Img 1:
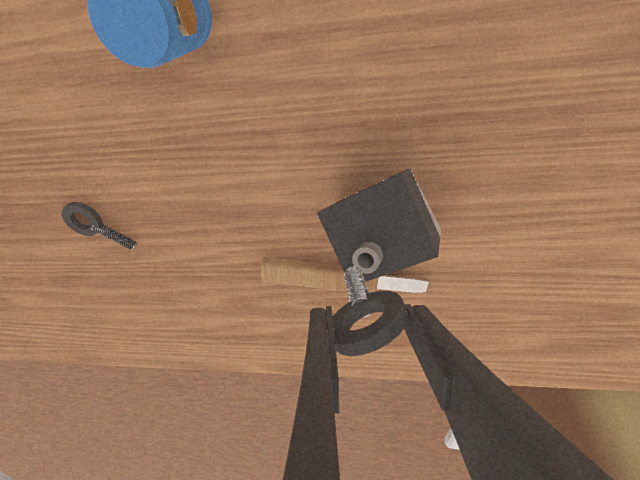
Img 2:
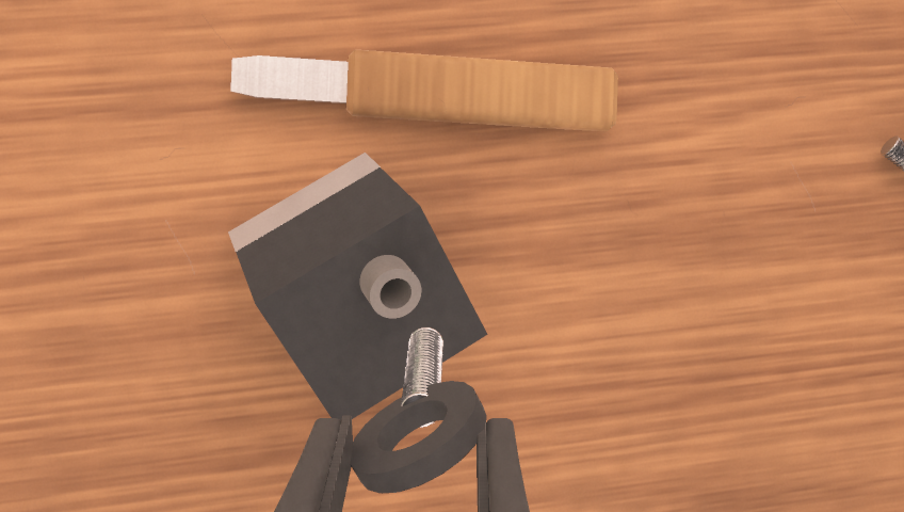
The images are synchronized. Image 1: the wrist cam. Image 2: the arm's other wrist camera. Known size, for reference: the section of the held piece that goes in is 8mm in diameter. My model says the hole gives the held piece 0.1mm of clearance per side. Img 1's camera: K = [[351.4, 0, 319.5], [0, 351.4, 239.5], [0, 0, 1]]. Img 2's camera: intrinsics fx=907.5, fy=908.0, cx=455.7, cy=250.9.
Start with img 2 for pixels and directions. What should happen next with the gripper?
Tilt the held piece's tail end 20° right, pivoting on its tip. Move the held piece 2 mm up in the image. Then slide it straight in.
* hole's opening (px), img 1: (365, 260)
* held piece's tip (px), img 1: (353, 274)
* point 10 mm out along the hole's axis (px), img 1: (361, 267)
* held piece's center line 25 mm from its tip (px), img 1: (360, 300)
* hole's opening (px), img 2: (395, 293)
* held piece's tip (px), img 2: (426, 342)
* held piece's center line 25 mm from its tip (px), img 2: (421, 396)
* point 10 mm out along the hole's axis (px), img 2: (407, 309)
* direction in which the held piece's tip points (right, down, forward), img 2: [0.01, -0.34, 0.94]
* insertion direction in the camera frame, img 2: [-0.34, -0.34, 0.88]
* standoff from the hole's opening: 25 mm
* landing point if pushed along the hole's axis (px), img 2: (395, 300)
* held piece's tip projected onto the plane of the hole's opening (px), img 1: (365, 257)
